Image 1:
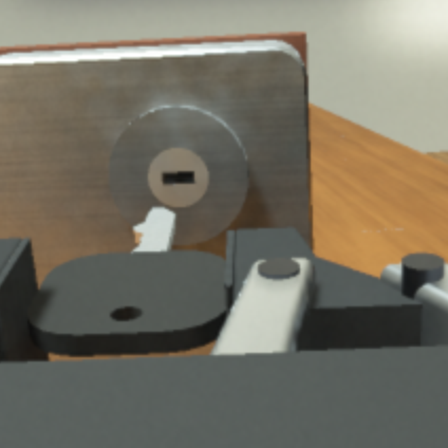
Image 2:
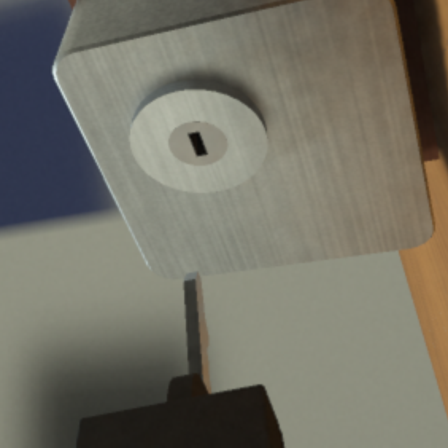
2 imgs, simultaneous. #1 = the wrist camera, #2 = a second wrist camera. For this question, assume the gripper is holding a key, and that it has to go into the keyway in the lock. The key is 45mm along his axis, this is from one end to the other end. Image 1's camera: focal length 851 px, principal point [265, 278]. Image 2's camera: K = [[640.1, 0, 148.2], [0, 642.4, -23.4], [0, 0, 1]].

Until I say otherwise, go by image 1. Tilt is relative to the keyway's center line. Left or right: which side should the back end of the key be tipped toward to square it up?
Left

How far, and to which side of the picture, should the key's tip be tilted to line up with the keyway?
2° to the right
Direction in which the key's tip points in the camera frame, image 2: [0.00, -0.44, 0.90]
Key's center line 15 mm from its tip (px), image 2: [200, 367]
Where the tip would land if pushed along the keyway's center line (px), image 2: [198, 144]

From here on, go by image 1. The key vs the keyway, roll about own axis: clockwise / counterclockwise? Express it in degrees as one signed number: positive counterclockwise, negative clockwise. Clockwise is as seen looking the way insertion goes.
-1

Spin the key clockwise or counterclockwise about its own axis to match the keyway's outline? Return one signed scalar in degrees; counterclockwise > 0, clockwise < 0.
1
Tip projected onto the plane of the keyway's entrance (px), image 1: [177, 178]

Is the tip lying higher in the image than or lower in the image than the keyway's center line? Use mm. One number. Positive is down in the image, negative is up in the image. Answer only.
0.0
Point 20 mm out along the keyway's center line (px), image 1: [166, 200]
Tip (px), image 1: [158, 213]
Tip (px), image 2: [193, 276]
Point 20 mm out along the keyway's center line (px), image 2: [195, 225]
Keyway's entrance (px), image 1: [178, 177]
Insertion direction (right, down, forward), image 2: [0.09, -0.49, 0.87]

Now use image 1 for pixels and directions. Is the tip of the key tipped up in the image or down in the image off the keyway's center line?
Up

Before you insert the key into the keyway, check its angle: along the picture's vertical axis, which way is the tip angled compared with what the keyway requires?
Up
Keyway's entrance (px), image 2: [197, 144]

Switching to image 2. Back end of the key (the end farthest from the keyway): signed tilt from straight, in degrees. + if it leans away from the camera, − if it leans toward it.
-3°
